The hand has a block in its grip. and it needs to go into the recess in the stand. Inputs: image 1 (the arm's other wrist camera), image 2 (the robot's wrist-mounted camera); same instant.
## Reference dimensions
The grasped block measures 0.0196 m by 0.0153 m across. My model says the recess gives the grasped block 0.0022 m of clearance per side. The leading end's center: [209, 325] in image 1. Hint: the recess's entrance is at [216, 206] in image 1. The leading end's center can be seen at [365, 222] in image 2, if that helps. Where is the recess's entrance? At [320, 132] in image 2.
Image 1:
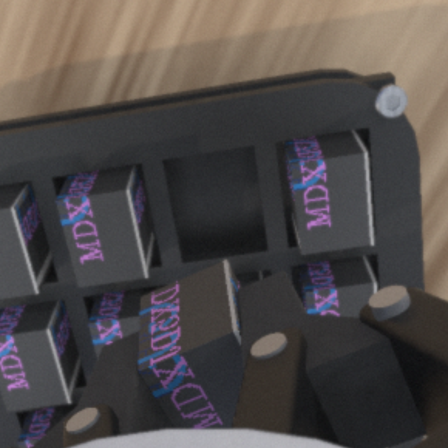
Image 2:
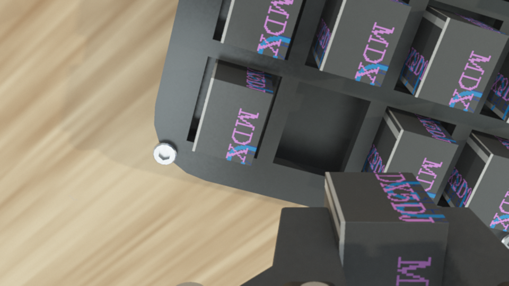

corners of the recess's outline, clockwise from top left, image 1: [162, 159], [254, 145], [268, 250], [182, 263]
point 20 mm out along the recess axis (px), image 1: [217, 240]
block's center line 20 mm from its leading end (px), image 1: [216, 398]
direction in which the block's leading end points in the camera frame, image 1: [-0.06, -0.56, 0.83]
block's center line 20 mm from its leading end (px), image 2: [388, 280]
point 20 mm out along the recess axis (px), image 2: [330, 164]
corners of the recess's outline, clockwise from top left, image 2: [299, 81], [371, 101], [340, 180], [272, 163]
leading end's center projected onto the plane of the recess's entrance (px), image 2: [330, 124]
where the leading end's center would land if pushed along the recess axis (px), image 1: [210, 220]
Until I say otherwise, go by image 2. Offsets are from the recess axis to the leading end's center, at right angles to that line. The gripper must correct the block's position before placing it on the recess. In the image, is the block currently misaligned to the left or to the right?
To the right
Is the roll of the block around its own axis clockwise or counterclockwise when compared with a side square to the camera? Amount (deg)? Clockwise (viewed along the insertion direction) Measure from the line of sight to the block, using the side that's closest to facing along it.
clockwise, 23.1°
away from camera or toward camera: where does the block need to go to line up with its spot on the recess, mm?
away from camera, 1.3 mm
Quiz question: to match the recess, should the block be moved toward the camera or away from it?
Away from it
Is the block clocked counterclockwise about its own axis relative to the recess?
yes
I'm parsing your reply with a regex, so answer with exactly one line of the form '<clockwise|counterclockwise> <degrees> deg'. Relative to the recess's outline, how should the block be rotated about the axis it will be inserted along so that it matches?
clockwise 15.9 deg
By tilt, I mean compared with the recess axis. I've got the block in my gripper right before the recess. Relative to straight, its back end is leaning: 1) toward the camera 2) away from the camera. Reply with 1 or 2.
1
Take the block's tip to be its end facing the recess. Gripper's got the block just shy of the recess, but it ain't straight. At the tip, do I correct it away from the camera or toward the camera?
Toward
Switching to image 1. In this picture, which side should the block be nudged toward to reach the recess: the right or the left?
It should be nudged toward the right.
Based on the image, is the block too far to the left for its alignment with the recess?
Yes
